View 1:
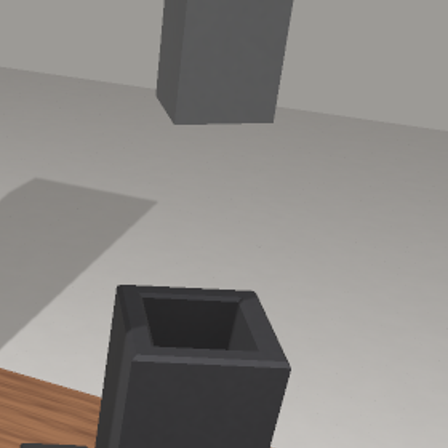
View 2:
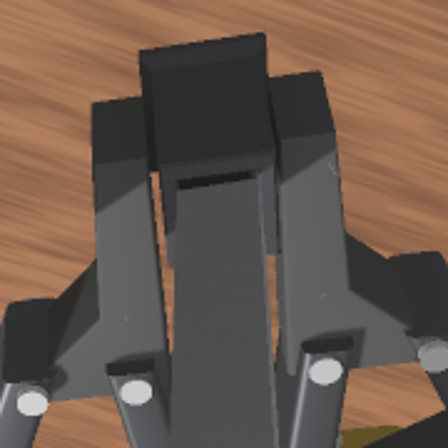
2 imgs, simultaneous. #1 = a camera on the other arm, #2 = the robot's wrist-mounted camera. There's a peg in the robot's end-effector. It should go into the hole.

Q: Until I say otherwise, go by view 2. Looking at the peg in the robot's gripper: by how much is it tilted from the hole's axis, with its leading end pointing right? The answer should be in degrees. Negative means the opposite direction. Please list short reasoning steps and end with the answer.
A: Leading end at (222, 220)
30 mm back along its center line: (225, 385)
If it were straight, that would be at (244, 383)
The difference has a component of 18.9 px left
At about 11.48 px/mm, that's 18.9 / 11.48 = 1.6 mm
Its tail end leans asin(1.6 / 30) = 3° that way, so its leading end points right
Answer: +3
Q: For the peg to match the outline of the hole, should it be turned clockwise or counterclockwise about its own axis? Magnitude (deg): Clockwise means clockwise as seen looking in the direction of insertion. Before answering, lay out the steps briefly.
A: Across its leading end, its midline runs from (182, 226) to (262, 214)
Matched to the hole, that would run from (182, 224) to (262, 216)
So it's rolled about 3° counterclockwise
Answer: 3 deg clockwise
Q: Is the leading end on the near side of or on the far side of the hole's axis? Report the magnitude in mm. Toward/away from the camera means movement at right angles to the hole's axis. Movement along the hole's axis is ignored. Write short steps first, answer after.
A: View 2: leading end at (222, 220), hole at (220, 211)
View 1: leading end at (212, 108), hole at (198, 320)
Let g be the gap along the axis, d the offset away from view 2's camera, and s the offset to the right in view 2
s ≈ 0.0 mm
In view 2 it looks 0.9 mm out along the axis: 0.47 g + 0.88 d = 0.9
In view 1 it looks 18.2 mm out along the axis: 0.88 g - 0.45 d + 0.15 s = 18.2
Solving: g = 16.7 mm, d = -7.9 mm
Answer: 7.9 mm to the near side
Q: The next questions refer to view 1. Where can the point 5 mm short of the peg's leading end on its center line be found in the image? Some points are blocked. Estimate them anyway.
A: (219, 49)
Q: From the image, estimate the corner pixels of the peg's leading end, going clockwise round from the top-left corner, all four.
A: (155, 95), (246, 93), (273, 122), (174, 125)
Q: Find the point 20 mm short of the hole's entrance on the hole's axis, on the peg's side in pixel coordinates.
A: (243, 96)
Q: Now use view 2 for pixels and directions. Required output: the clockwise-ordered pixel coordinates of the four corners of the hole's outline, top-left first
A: (178, 181), (257, 171), (261, 241), (184, 251)
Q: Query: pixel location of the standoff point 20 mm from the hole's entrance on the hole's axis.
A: (232, 301)
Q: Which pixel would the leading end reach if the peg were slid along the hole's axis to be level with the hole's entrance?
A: (212, 149)
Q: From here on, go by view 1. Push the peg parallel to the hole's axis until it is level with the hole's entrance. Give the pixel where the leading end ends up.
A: (181, 280)
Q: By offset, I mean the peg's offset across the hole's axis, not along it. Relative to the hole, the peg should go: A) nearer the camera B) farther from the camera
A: A
